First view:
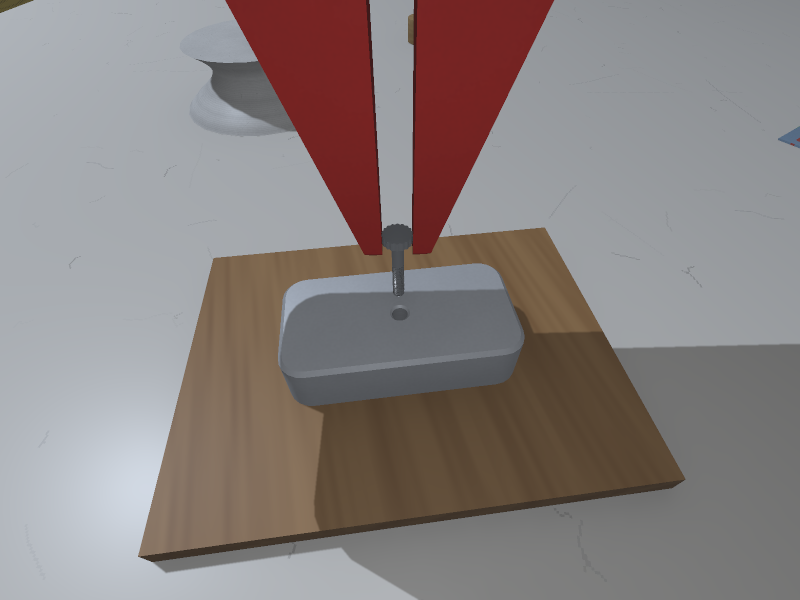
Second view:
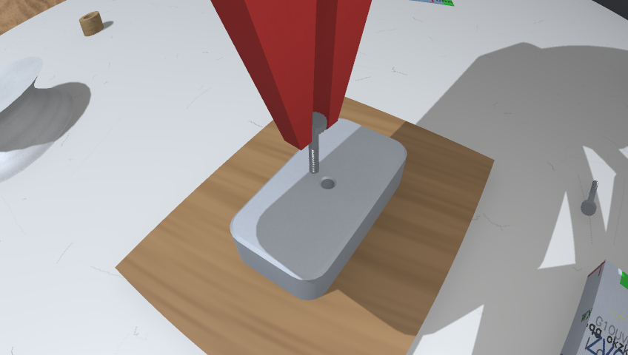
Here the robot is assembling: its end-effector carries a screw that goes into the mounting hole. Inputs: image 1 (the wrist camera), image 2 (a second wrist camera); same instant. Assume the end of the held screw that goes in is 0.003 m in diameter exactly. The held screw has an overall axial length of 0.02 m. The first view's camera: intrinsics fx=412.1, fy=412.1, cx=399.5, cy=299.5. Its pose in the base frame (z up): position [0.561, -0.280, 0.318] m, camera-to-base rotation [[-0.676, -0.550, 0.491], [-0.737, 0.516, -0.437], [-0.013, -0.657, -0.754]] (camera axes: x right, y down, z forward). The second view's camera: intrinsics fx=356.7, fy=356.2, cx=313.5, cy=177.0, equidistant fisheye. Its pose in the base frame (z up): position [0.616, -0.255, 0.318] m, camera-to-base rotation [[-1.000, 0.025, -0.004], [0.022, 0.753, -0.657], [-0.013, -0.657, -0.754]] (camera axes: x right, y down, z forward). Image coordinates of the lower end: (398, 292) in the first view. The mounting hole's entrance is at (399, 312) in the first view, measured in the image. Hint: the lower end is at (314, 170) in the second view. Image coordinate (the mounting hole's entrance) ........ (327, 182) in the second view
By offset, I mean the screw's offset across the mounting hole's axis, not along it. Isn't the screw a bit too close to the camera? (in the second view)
No

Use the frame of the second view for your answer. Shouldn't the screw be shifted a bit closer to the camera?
Yes

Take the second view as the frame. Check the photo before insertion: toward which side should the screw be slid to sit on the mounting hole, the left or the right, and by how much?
The right, 4.1 mm

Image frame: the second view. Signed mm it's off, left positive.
4.1 mm

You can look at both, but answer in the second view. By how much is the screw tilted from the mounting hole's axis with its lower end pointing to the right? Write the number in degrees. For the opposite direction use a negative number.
0

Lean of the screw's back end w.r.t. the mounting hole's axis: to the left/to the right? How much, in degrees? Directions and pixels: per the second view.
0 degrees
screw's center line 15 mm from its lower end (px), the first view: (397, 249)
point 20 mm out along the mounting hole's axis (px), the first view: (398, 254)
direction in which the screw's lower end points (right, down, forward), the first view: [0.01, 0.66, 0.75]
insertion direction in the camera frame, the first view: [0.01, 0.66, 0.75]
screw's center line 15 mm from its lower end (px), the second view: (313, 133)
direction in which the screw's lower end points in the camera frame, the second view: [0.01, 0.66, 0.75]
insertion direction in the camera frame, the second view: [0.01, 0.66, 0.75]
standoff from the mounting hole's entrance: 2.0 mm
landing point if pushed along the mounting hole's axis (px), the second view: (314, 174)
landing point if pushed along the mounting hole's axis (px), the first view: (398, 297)
